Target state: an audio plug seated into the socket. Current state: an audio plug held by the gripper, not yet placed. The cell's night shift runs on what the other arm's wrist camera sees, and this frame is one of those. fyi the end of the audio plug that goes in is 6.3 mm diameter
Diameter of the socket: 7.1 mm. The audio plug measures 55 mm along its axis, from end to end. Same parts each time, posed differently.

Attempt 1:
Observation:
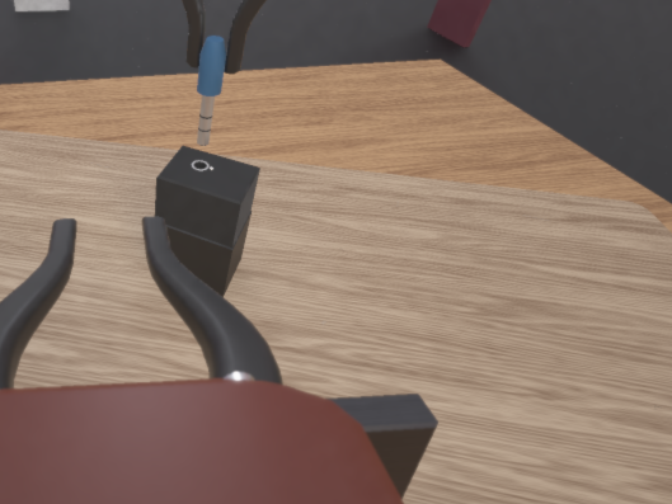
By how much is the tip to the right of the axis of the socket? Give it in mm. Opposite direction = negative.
0.0
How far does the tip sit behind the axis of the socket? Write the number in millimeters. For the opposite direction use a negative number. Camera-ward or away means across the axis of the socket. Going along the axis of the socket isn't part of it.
0.0
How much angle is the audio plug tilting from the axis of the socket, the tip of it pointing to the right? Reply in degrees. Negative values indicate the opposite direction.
0
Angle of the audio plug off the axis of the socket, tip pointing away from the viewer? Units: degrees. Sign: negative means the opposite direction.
0
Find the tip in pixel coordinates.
(202, 143)
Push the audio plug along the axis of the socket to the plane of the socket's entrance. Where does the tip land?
(200, 165)

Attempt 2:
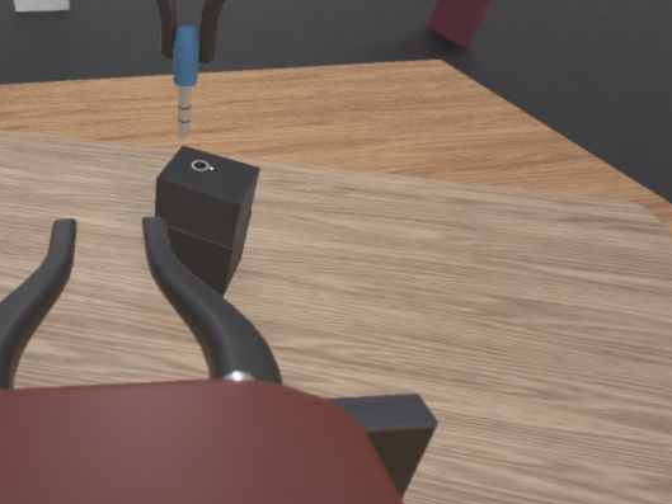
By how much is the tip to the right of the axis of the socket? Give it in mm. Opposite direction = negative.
-10.3
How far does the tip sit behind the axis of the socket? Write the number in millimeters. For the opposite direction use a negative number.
1.9
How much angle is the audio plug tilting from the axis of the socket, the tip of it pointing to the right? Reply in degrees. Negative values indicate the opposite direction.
3
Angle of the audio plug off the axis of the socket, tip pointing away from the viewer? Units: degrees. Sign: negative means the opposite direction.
-1
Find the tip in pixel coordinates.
(183, 135)
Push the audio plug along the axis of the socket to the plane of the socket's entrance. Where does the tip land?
(181, 161)

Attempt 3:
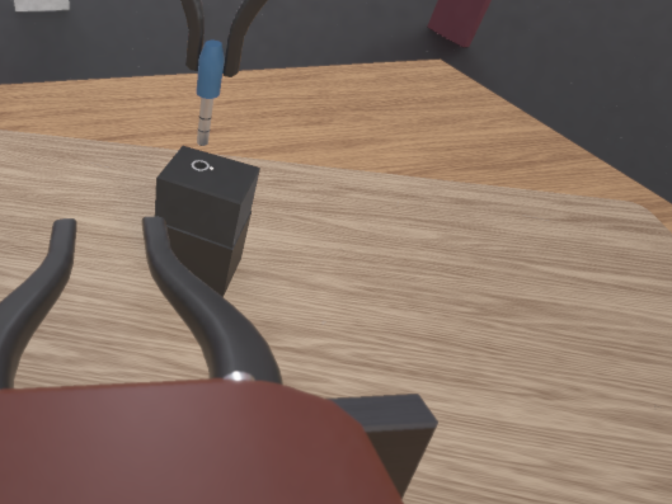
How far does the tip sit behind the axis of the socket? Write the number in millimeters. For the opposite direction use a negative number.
6.1
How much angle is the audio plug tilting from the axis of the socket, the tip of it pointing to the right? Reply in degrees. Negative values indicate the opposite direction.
0
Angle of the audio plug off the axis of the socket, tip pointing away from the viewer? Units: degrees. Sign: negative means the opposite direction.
1
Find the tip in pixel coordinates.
(202, 143)
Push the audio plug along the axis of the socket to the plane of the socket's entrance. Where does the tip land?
(200, 158)

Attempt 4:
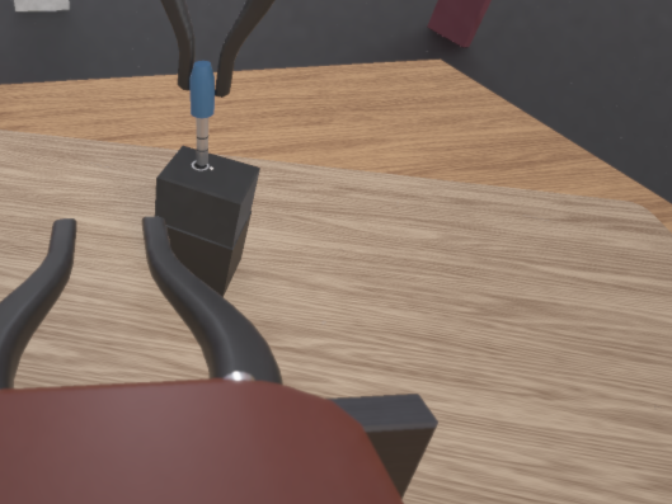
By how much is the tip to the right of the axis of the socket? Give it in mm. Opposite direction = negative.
1.0
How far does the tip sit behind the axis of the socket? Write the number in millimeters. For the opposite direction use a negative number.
-0.7
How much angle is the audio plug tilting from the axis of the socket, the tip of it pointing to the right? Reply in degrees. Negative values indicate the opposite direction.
6
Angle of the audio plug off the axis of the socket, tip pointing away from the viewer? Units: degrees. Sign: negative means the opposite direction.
-1
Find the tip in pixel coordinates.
(202, 163)
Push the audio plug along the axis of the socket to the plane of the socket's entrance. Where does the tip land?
(201, 166)

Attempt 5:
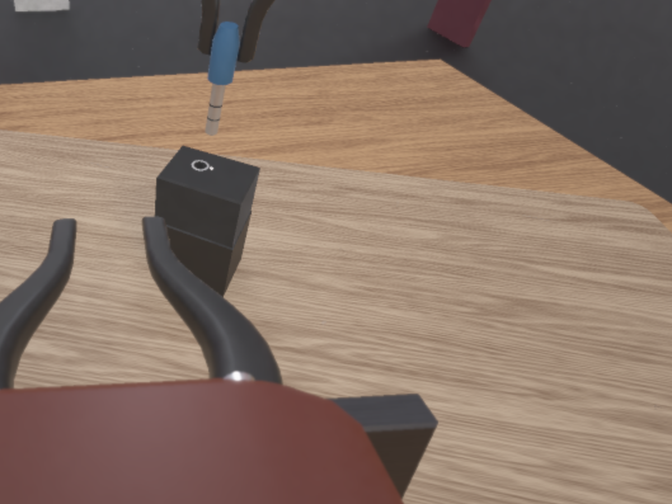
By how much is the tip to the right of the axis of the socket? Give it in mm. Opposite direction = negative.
3.4
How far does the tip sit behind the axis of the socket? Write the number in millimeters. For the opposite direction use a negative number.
-1.5
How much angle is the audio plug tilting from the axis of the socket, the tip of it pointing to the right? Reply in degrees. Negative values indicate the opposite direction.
-2
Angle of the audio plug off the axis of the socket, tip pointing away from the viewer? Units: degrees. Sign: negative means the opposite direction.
3
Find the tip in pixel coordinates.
(210, 133)
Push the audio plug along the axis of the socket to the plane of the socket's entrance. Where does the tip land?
(206, 167)
